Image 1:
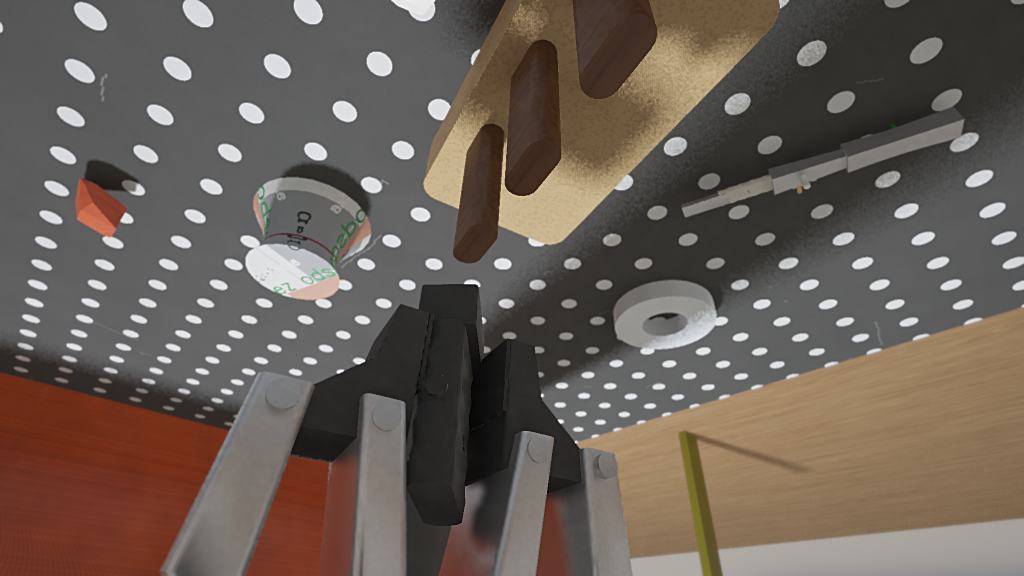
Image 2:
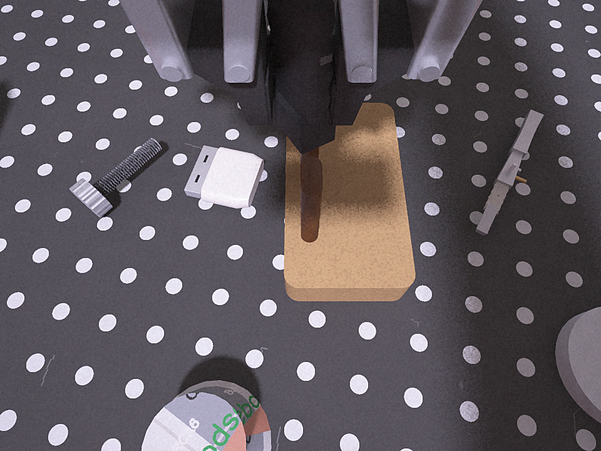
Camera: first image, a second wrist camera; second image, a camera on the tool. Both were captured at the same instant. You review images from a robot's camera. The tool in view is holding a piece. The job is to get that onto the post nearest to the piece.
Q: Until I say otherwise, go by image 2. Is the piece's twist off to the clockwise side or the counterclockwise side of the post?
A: counterclockwise
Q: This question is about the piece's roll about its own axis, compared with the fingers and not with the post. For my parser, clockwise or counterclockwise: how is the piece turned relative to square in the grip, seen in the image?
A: counterclockwise
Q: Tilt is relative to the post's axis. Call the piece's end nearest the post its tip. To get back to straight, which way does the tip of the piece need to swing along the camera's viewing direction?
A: Away from the camera
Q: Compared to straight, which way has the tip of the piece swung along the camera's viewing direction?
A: Toward the camera
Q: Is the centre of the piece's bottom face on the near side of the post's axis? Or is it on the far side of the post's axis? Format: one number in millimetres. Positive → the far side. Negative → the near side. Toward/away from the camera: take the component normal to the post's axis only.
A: 1.9
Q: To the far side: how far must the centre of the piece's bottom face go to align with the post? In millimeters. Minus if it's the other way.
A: -1.9
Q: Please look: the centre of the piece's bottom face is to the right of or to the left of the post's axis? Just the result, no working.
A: Left
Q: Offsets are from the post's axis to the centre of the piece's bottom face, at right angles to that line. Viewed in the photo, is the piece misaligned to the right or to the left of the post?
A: Left
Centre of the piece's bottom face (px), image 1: [455, 314]
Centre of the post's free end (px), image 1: [474, 244]
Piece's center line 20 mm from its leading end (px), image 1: [447, 395]
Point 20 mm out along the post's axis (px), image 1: [467, 309]
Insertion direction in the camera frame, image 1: [0.03, -0.81, 0.59]
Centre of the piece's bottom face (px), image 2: [301, 126]
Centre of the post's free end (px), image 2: [311, 175]
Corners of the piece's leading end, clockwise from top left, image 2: [268, 113], [300, 99], [336, 139], [301, 155]
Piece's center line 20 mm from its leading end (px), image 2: [300, 69]
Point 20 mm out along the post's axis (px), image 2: [313, 139]
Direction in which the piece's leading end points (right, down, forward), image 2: [0.02, 0.53, 0.85]
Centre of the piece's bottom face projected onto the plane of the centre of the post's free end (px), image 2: [301, 170]
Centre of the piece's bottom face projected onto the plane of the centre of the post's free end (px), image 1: [464, 234]
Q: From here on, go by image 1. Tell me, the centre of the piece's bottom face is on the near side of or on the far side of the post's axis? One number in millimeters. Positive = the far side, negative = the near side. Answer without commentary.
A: -3.2
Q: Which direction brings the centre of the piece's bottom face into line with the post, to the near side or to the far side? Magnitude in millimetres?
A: 3.2 mm to the far side
